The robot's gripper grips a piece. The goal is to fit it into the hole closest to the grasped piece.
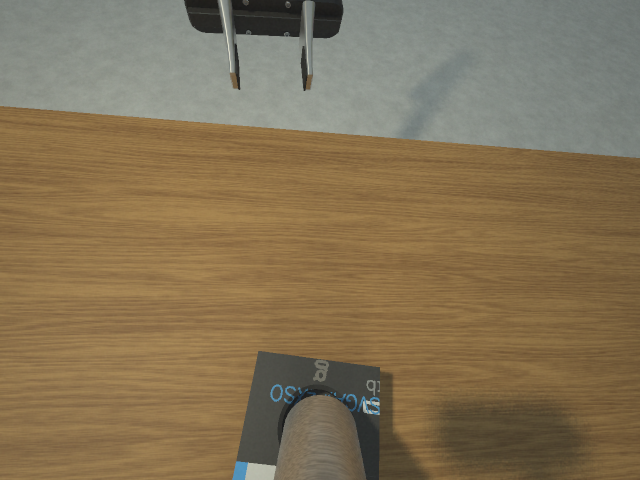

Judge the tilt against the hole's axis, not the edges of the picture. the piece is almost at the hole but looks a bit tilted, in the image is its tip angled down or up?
its tip is angled up.
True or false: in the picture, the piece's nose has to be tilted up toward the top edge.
False
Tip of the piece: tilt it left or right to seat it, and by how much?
Left by 6°
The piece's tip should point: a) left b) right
a
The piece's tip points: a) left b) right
b
